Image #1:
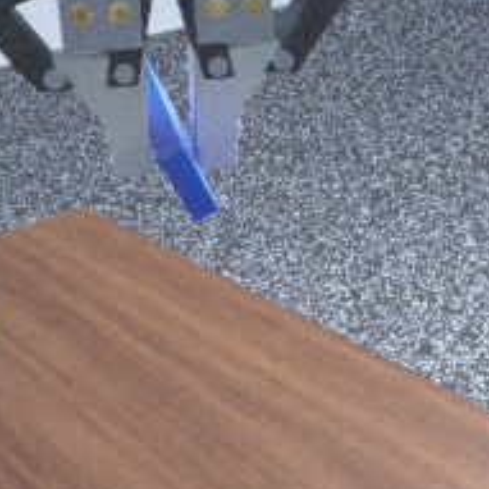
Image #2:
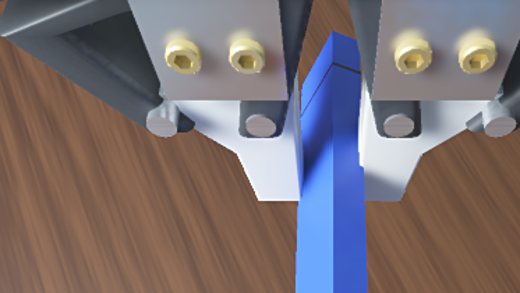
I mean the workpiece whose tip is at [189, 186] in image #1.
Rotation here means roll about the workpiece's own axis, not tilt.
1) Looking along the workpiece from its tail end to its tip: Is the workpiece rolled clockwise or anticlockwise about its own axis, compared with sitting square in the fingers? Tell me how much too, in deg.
Clockwise, 25°
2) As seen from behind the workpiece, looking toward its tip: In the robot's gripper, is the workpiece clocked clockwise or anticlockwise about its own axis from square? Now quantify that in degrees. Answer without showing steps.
Clockwise, 25°
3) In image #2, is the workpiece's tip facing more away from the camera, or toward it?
Away
